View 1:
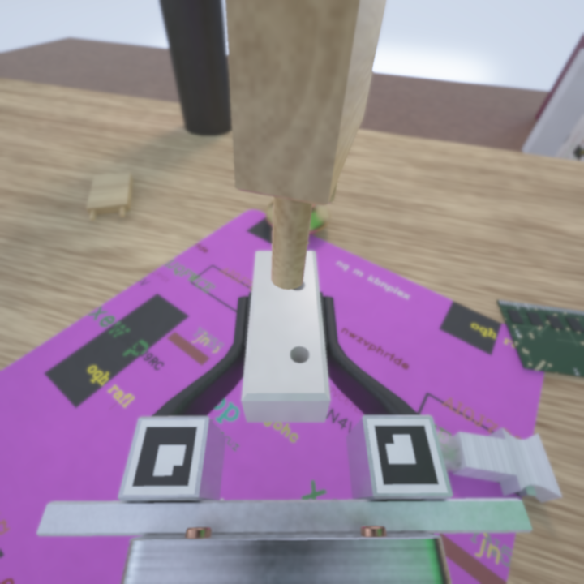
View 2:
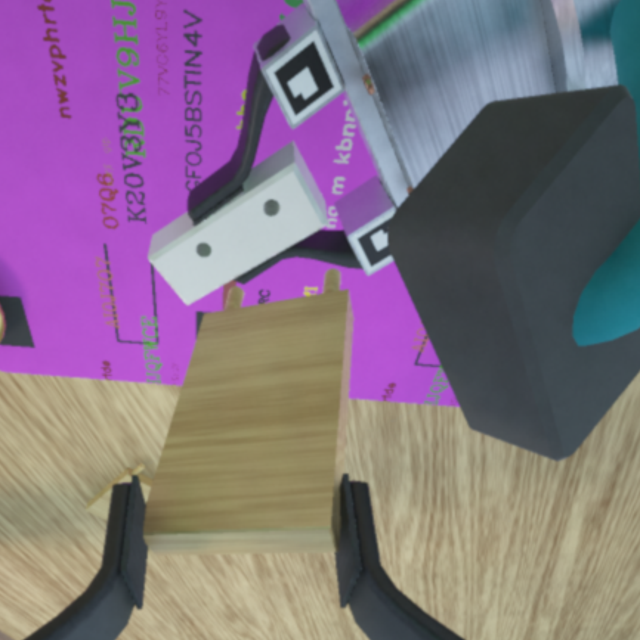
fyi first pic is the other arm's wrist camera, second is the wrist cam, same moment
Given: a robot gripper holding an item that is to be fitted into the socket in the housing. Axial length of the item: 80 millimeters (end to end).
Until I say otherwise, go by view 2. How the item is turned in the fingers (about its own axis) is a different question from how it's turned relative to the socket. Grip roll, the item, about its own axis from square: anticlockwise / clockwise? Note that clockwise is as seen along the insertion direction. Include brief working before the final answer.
Across its tip, its midline runs from [230, 293] to [340, 272]
Square in the fingers, that would run from [227, 278] to [340, 288]
So it's rolled about 17° anticlockwise
Final answer: anticlockwise

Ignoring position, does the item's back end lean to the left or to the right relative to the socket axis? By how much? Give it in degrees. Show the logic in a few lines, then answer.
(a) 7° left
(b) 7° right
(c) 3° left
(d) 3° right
Tip at [283, 283]
50 mm back along its center line: [257, 422]
If it were straight, that would be at [288, 421]
The difference has a component of 30.4 px to the left
At about 4.71 px/mm, that's 30.4 / 4.71 = 6.5 mm
Its back end leans asin(6.5 / 50) = 7° that way, so its tip points to the right
Final answer: a

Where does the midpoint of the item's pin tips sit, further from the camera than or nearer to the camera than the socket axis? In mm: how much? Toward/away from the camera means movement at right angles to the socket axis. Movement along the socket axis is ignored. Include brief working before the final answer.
View 2: tip at [283, 283], socket at [236, 229]
View 1: tip at [308, 233], socket at [298, 316]
Let g be the gap along the axis, d the offset away from view 2's camera, and s the offset to the right in view 2
s ≈ 13.9 mm
In view 2 it looks 11.9 mm out along the axis: 0.48 g + 0.88 d - 0.06 s = 11.9
In view 1 it looks 1.0 mm across the axis (right is positive): -0.88 d - 0.48 s = 1.0
Solving: g = 42.5 mm, d = -8.7 mm
Final answer: nearer, 8.7 mm

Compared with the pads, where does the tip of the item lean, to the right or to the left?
right

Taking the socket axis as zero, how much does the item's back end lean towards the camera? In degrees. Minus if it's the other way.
-1

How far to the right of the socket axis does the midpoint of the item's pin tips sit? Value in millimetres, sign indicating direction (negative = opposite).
13.9

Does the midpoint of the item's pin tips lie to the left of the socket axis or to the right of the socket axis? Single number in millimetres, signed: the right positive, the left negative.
13.9

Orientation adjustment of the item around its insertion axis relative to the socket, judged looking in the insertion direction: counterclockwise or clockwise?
counterclockwise
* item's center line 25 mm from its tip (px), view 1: [333, 26]
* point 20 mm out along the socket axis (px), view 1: [300, 267]
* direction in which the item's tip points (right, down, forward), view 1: [-0.06, 0.75, 0.66]
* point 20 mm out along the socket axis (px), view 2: [234, 265]
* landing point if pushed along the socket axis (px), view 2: [281, 202]
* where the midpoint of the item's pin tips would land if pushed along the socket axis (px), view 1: [299, 365]
